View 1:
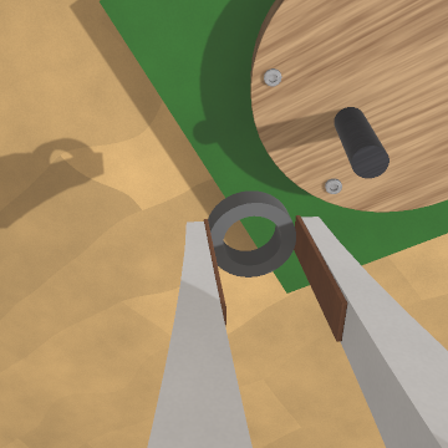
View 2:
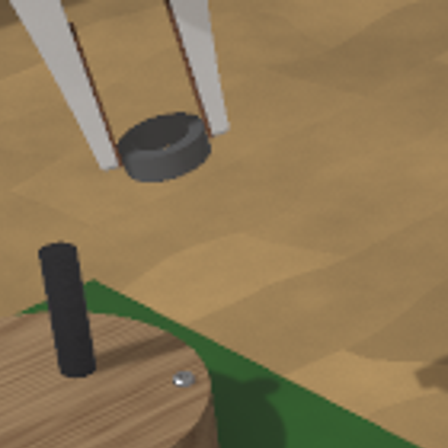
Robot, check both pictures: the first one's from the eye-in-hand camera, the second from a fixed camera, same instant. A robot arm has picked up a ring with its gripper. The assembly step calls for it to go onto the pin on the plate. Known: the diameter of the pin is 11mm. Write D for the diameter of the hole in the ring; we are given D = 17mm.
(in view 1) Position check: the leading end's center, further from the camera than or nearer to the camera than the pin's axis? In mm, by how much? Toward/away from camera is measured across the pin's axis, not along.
6 mm further

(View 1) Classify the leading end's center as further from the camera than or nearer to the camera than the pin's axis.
Further

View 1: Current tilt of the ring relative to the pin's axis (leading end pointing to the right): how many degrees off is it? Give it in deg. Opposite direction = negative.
-10

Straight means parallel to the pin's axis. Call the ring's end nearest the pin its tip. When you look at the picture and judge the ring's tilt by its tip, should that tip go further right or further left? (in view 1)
The tip should go further right.
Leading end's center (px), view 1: [247, 227]
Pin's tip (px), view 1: [370, 162]
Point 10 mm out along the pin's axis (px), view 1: [377, 176]
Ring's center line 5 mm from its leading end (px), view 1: [250, 236]
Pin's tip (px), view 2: [57, 251]
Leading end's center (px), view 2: [168, 159]
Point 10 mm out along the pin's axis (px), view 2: [52, 218]
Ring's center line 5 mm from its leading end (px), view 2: [163, 143]
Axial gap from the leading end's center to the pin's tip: 15 mm
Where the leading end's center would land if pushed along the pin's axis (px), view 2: [175, 209]
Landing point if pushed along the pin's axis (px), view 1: [248, 203]
